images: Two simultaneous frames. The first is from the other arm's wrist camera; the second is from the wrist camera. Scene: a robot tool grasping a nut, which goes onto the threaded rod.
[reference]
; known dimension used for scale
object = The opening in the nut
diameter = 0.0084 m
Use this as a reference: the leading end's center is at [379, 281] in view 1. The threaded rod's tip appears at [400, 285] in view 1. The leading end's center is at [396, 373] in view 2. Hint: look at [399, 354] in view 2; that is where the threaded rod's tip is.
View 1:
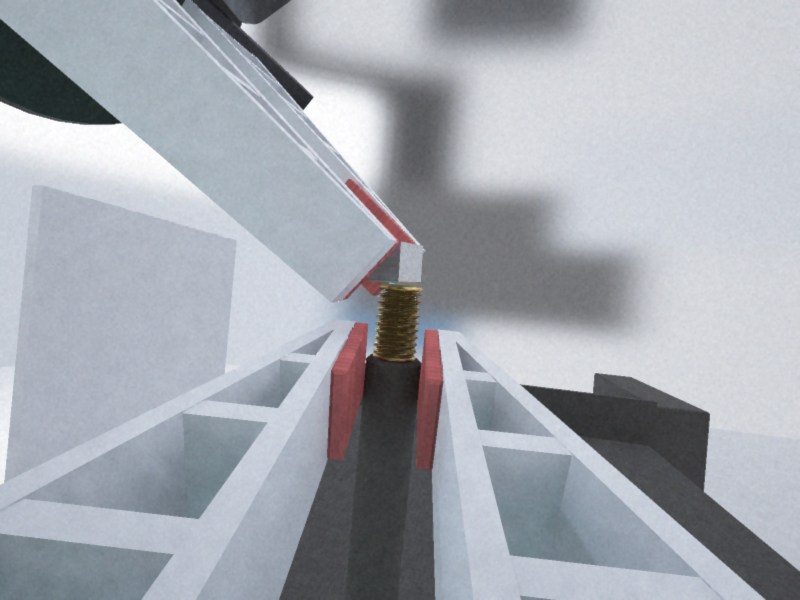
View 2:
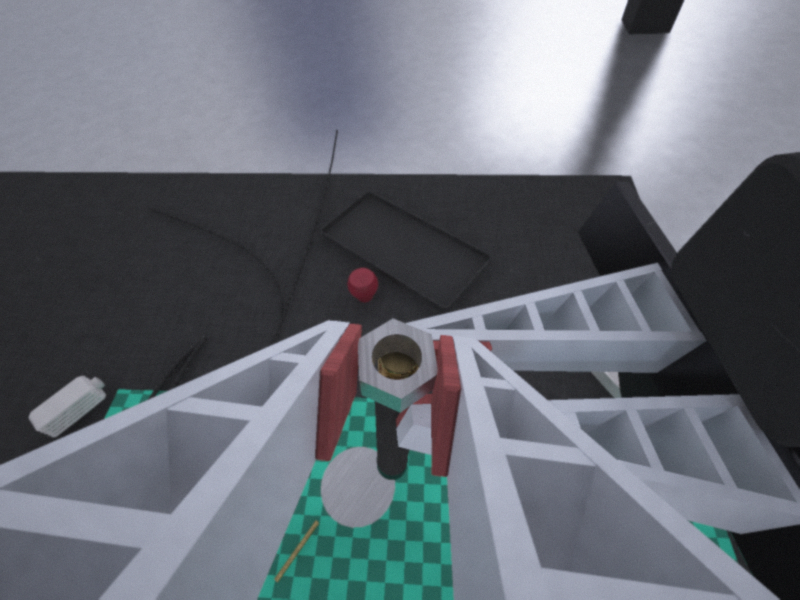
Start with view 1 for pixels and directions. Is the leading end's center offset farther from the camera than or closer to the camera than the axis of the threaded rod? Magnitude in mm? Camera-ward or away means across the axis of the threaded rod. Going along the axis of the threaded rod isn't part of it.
1.2 mm farther

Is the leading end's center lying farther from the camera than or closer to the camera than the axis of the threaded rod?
Farther

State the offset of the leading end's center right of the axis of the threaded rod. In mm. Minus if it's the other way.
-3.9

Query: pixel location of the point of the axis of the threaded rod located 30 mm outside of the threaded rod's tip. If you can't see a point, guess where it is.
[417, 112]

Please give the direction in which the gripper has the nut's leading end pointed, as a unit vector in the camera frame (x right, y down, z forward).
[-0.06, 1.00, 0.06]

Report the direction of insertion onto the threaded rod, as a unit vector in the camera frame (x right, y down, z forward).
[-0.09, 0.99, 0.08]

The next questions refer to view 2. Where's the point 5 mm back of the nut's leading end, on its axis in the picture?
[396, 360]

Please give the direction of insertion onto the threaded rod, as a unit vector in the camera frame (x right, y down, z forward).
[-0.03, 0.59, 0.81]

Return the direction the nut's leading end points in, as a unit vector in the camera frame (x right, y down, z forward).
[-0.02, 0.56, 0.83]

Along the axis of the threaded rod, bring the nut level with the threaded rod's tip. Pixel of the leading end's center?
[396, 374]

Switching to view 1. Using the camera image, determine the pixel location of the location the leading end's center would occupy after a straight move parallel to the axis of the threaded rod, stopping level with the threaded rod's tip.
[379, 283]
